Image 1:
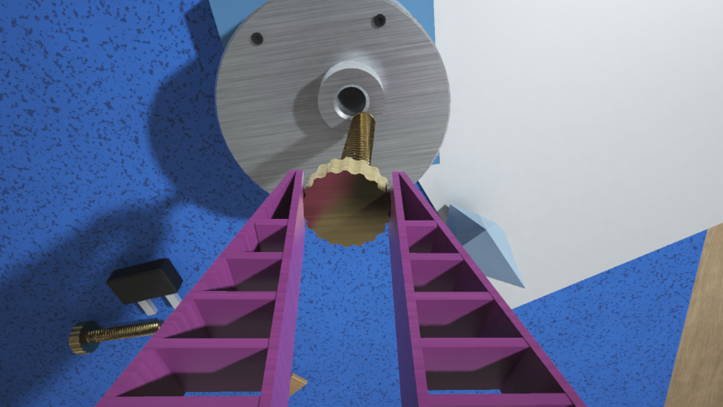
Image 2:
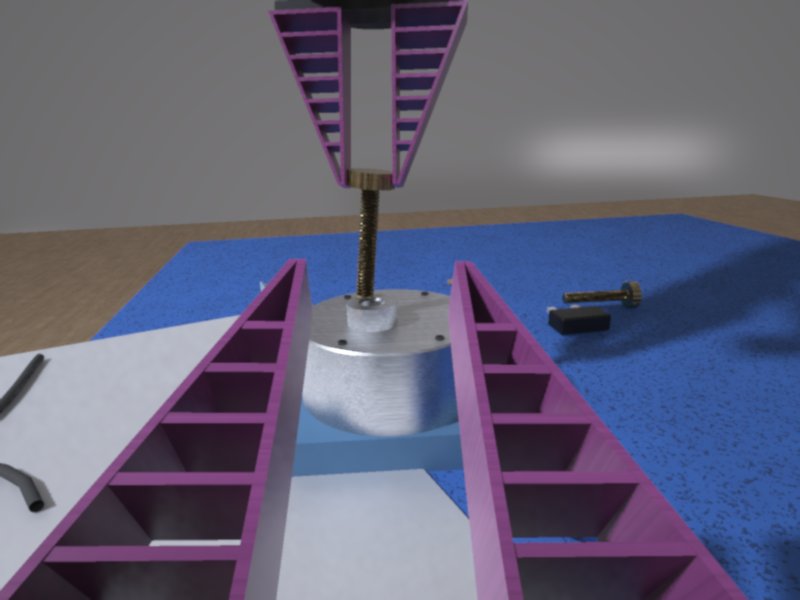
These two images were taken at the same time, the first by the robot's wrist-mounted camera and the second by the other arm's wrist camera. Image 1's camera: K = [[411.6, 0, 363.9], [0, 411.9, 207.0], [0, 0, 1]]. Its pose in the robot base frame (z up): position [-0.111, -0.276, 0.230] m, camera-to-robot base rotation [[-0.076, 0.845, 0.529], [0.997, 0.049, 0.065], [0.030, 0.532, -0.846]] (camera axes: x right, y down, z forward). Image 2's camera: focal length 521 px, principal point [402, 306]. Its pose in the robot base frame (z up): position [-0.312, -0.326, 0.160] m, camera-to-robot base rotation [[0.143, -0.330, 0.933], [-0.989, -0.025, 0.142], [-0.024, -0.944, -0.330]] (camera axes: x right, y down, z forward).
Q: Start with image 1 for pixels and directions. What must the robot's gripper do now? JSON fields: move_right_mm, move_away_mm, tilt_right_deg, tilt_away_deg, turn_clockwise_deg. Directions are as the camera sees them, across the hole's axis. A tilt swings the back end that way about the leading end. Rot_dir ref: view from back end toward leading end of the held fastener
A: {"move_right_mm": -4.4, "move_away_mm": -8.4, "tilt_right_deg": 6, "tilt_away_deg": 0, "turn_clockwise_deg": 0}

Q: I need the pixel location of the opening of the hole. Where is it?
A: [351, 102]

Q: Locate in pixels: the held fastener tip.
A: [363, 123]

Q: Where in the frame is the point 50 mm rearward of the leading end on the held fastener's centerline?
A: [351, 183]

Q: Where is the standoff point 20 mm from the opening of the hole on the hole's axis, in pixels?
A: [351, 120]

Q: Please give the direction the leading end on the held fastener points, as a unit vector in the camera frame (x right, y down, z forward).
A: [0.07, -0.53, 0.85]

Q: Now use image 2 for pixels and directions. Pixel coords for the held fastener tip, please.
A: [364, 295]

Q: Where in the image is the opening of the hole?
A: [371, 301]

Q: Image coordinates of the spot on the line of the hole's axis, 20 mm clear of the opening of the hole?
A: [369, 264]

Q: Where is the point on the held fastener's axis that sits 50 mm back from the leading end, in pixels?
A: [370, 201]

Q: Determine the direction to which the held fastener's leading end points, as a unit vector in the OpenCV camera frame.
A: [-0.08, 0.94, 0.34]

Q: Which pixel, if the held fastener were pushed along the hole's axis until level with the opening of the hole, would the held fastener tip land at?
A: [364, 296]

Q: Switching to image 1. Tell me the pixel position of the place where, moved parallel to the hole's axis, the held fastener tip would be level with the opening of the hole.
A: [363, 122]
